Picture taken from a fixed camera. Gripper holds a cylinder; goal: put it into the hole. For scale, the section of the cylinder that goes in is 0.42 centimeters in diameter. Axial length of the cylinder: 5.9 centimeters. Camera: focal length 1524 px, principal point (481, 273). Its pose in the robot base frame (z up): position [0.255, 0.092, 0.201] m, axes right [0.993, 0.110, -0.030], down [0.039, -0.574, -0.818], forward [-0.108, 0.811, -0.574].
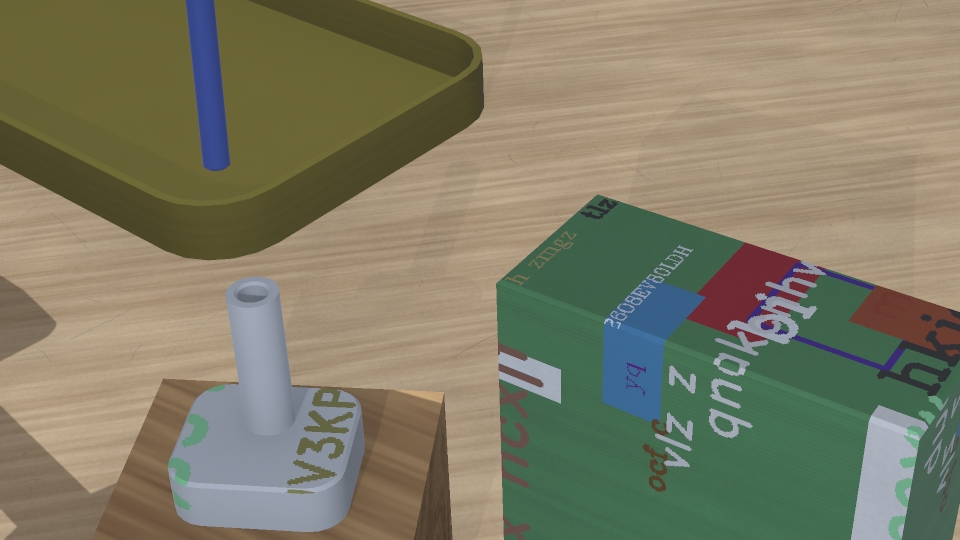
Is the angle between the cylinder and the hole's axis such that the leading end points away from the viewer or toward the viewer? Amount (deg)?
toward, 11°

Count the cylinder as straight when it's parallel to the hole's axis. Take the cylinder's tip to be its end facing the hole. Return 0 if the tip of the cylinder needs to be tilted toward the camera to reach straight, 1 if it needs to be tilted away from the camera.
1

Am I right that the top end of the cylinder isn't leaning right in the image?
No

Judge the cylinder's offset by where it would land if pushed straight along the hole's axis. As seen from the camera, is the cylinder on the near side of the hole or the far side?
near

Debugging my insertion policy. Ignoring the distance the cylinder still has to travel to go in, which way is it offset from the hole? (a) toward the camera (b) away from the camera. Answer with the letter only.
a

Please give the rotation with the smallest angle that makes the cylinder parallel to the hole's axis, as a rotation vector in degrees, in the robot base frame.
[11, 1, 0]

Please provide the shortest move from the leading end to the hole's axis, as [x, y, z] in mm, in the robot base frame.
[2.0, 2.3, 0.0]

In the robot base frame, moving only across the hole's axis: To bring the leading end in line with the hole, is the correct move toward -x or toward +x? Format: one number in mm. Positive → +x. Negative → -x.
2.0

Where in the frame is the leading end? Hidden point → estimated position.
(217, 167)

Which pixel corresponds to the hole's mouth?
(252, 291)

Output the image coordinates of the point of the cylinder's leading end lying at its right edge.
(227, 166)

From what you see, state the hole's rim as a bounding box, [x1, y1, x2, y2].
[236, 283, 267, 301]

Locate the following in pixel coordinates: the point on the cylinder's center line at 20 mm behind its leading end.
(203, 39)

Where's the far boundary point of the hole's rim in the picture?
(250, 283)

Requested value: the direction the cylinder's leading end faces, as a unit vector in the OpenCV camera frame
[0.03, 0.91, 0.41]

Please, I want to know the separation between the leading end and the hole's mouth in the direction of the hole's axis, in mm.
25.0 mm

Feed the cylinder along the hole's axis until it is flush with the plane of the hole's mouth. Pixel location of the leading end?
(237, 299)

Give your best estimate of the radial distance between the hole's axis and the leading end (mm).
3.0 mm
